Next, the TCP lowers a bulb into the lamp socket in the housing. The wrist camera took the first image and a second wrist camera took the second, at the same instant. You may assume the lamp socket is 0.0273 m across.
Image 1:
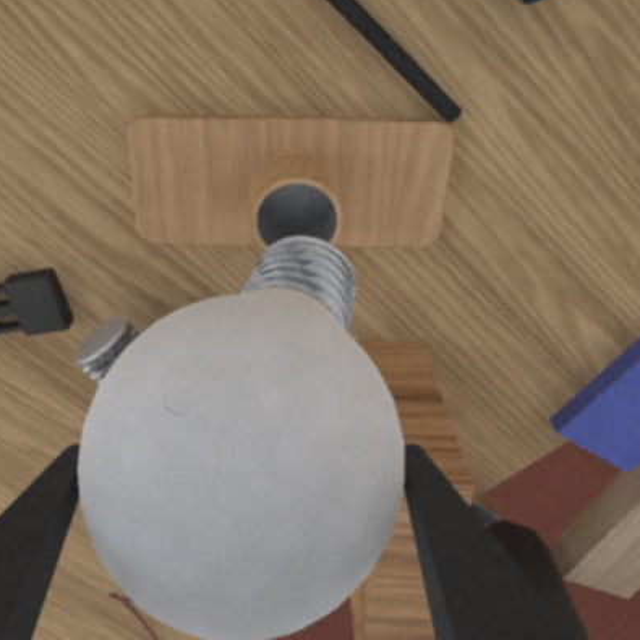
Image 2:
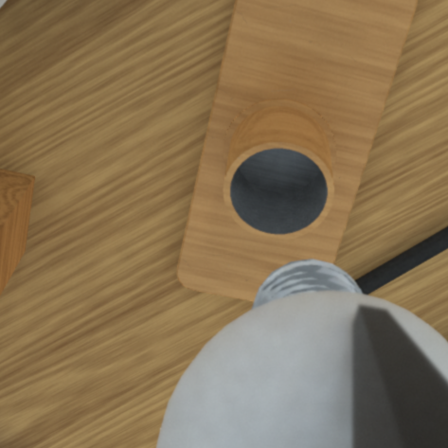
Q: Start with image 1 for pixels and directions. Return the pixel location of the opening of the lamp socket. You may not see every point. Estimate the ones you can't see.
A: [296, 221]
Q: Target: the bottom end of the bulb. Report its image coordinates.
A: [306, 279]
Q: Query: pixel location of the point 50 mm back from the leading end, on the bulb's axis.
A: [255, 421]
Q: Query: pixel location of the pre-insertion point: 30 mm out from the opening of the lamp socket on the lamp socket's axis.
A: [299, 263]
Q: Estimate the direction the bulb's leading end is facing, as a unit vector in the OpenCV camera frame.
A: [0.22, -0.45, 0.87]
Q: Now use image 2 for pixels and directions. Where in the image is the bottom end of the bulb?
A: [308, 311]
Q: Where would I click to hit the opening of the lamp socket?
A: [279, 192]
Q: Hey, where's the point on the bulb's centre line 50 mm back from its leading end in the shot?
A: [324, 433]
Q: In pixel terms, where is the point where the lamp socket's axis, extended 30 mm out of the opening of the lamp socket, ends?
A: [277, 248]
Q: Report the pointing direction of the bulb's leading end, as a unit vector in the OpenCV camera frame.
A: [-0.13, -0.26, 0.96]
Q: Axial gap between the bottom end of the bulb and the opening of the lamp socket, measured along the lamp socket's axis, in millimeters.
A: 53.0 mm
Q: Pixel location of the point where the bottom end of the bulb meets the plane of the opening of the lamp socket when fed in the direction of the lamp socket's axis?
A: [304, 200]
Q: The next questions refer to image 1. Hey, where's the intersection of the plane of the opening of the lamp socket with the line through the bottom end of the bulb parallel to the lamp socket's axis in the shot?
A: [299, 200]
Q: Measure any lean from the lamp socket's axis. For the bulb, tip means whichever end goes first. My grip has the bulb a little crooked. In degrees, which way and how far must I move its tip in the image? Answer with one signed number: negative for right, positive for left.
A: 13°
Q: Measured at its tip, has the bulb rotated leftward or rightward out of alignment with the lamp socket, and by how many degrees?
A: Rightward, 13°
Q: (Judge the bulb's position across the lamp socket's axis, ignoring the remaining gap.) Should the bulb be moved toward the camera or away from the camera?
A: away from the camera
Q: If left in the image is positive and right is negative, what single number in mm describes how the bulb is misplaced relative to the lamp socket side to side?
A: -1.5 mm
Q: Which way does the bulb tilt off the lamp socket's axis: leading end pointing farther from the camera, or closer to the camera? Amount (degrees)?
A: 0 degrees
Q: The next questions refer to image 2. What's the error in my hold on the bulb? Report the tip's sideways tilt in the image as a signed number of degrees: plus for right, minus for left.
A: -2°
